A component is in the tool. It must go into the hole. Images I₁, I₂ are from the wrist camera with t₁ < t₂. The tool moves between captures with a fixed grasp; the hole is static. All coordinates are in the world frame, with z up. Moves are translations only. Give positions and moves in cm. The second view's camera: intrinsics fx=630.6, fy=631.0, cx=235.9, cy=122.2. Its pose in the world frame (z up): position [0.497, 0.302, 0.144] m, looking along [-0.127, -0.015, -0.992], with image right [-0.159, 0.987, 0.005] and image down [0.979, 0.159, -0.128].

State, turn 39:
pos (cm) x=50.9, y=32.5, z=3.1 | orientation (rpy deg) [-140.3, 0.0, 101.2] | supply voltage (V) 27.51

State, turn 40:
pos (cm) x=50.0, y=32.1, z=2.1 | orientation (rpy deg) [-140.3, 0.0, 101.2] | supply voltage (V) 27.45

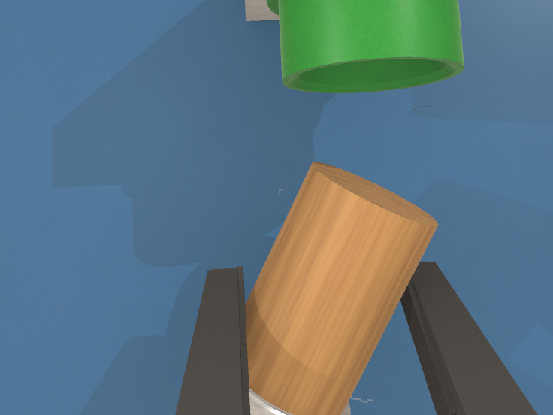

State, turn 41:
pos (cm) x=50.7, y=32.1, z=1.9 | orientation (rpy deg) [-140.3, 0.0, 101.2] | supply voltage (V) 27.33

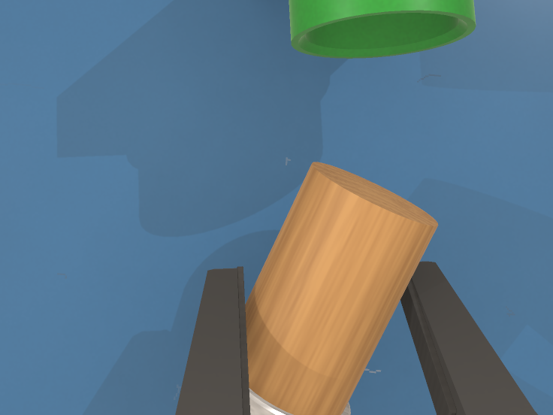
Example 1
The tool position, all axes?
x=50.7, y=32.1, z=1.9
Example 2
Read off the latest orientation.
[-140.3, 0.0, 101.2]
